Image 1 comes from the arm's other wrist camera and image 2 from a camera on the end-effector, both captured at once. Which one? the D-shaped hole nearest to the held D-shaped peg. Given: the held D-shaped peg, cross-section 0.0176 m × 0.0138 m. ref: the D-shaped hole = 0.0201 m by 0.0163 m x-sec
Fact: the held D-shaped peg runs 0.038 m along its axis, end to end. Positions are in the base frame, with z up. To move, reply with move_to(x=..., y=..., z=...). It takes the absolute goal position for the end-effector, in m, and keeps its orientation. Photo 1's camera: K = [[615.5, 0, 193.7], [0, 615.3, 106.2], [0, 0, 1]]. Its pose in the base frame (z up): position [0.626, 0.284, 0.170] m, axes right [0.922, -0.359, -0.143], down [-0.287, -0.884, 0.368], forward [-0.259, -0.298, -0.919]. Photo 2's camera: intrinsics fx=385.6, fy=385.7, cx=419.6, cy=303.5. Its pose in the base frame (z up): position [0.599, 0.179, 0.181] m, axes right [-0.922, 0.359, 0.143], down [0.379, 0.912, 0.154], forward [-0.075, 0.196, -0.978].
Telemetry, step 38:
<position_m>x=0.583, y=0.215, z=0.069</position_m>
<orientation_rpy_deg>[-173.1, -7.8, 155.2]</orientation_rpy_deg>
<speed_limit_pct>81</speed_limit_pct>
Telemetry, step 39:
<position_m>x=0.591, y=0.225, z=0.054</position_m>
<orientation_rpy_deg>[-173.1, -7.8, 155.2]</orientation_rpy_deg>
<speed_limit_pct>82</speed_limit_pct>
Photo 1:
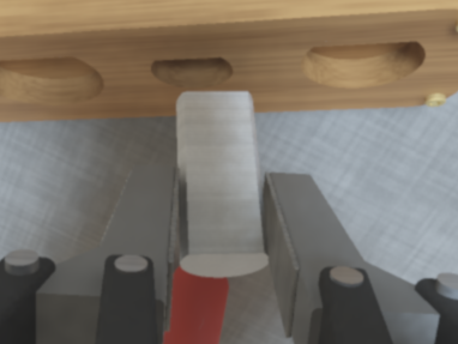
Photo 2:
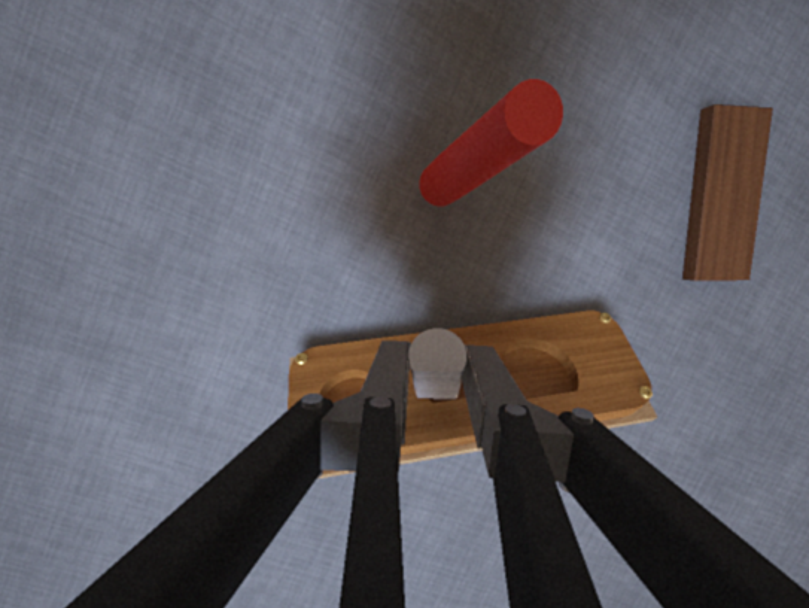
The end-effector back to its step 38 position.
move_to(x=0.583, y=0.215, z=0.069)
